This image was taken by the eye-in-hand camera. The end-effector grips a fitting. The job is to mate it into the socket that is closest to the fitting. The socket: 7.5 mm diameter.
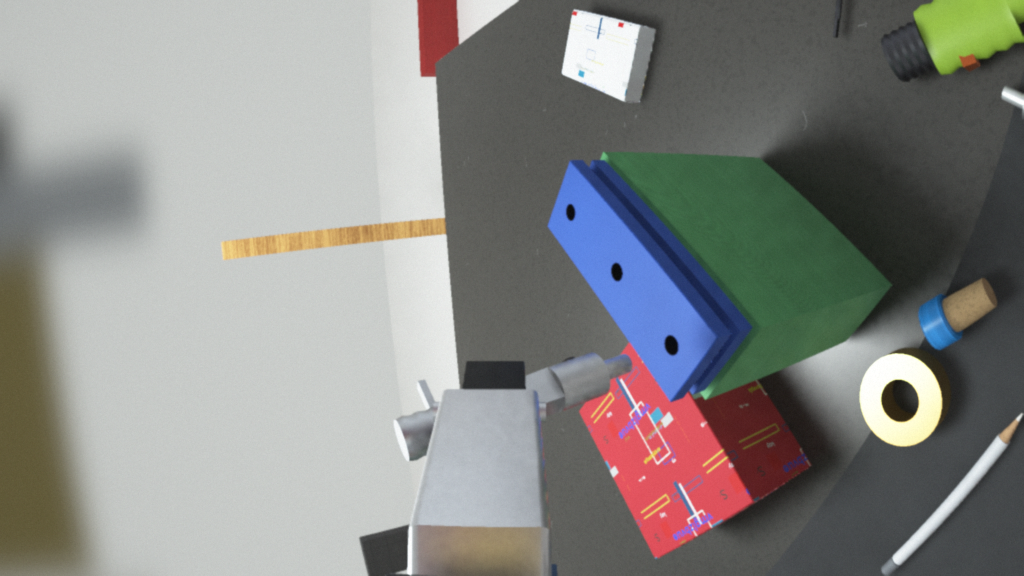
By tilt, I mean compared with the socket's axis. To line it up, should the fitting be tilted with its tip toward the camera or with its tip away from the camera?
Tilt it 3° with its tip away from the camera.
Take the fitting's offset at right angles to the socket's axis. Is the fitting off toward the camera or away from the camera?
toward the camera
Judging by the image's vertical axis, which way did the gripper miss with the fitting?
Down
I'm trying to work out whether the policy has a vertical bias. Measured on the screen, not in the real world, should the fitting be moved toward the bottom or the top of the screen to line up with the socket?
Top
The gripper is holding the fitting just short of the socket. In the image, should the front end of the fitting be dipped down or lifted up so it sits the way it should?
down
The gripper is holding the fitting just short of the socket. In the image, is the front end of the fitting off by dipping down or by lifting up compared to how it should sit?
up
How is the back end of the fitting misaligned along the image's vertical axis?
Tilted down
